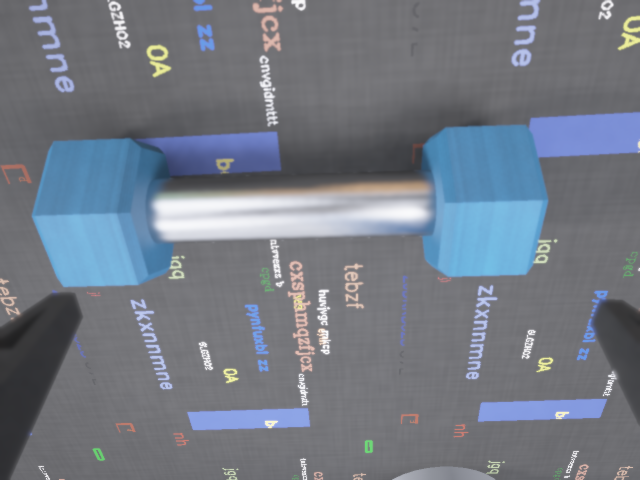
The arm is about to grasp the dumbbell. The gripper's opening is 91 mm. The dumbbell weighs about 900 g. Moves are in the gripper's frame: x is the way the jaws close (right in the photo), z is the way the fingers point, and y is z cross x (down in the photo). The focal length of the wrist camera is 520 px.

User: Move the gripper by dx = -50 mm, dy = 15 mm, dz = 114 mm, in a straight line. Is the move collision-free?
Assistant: No.

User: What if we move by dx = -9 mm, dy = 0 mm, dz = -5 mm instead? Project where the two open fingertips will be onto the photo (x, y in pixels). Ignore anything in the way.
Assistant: (12, 323) and (551, 329)

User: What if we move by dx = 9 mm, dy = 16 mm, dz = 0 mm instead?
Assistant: (144, 367) and (615, 373)
